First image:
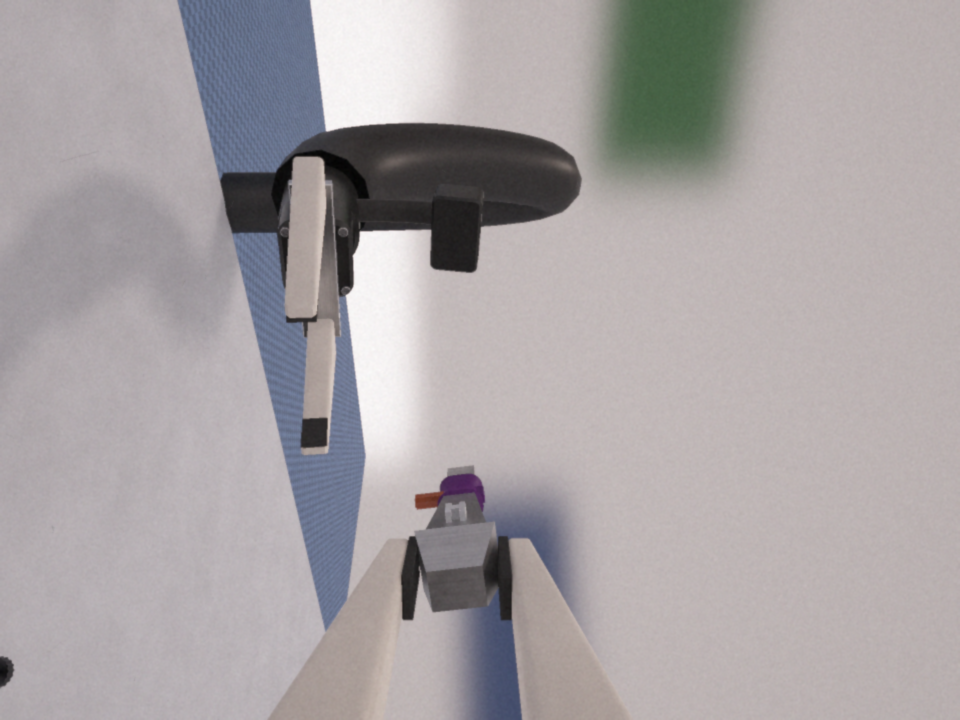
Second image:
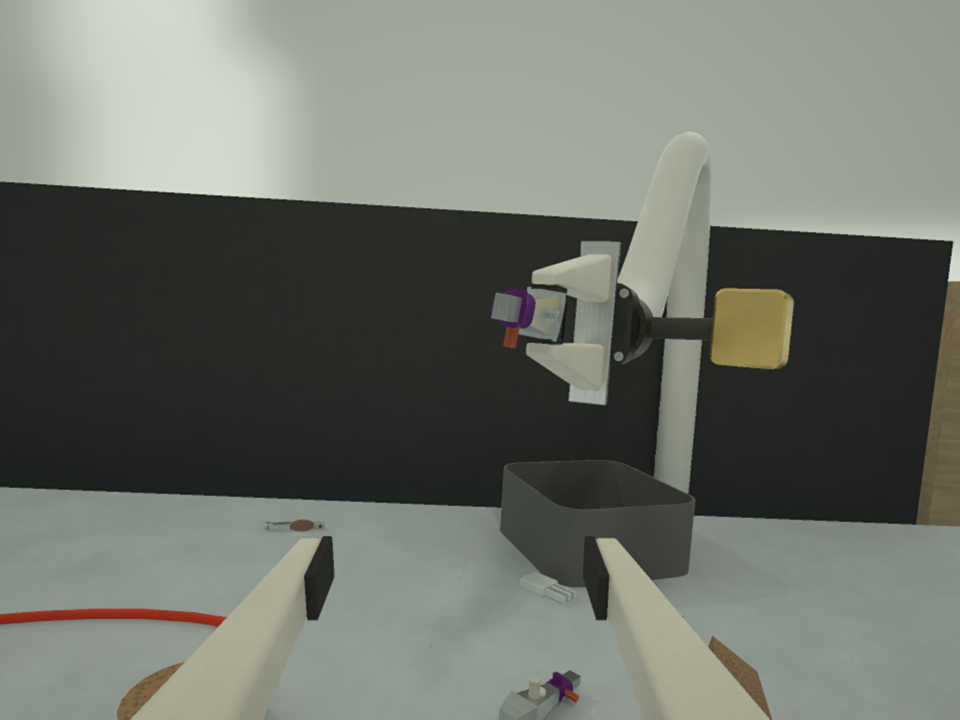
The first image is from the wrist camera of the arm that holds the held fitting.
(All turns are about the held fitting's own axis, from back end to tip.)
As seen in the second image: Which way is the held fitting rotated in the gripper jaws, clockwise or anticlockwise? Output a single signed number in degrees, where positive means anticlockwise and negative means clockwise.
-7.1
